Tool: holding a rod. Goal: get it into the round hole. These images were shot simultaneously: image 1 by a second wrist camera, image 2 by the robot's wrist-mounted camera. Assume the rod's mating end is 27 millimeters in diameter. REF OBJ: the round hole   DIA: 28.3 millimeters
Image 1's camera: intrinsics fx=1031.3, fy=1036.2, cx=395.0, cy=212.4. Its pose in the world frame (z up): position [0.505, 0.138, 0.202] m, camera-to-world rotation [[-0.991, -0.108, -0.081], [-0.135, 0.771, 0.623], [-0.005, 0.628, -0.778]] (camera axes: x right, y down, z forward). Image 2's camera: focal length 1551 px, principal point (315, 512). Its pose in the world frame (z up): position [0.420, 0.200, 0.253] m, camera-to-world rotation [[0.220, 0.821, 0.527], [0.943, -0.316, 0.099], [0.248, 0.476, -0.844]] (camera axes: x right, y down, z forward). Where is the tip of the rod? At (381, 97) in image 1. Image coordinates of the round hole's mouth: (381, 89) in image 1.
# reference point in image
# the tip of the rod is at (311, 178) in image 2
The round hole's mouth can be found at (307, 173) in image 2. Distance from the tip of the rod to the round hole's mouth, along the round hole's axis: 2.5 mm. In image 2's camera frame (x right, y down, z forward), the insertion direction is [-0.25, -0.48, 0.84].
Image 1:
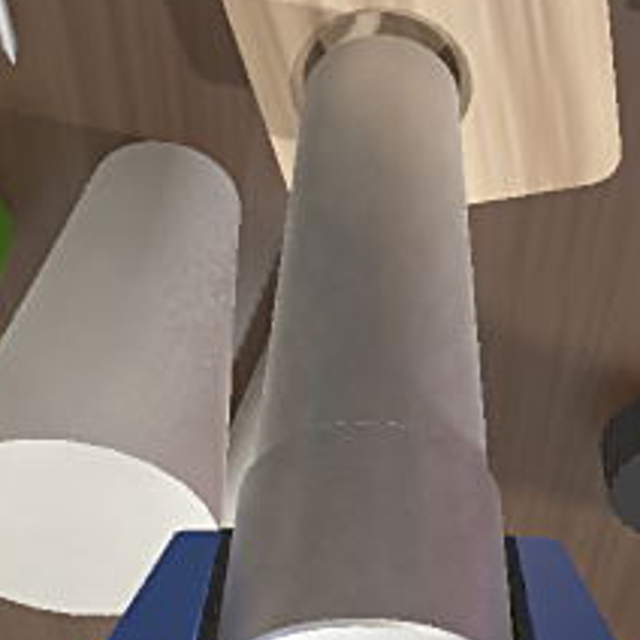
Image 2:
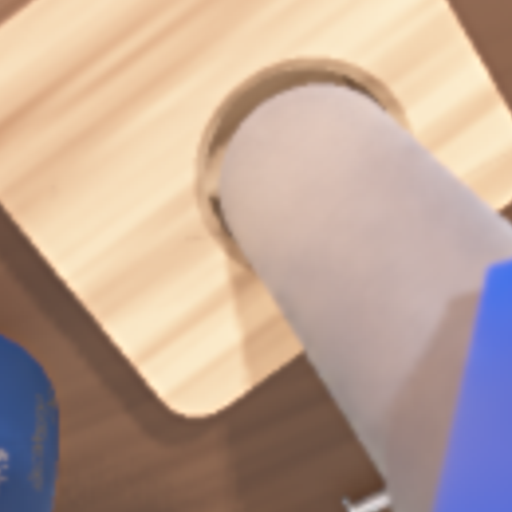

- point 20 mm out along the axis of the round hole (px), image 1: (379, 155)
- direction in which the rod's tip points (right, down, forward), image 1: [0.00, -0.63, 0.78]
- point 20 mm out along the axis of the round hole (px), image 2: (344, 218)
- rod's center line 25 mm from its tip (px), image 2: (360, 237)
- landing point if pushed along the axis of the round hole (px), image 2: (307, 173)
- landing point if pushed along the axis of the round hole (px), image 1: (381, 89)
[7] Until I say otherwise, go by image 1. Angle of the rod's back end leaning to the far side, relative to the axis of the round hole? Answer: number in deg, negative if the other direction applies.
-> 0
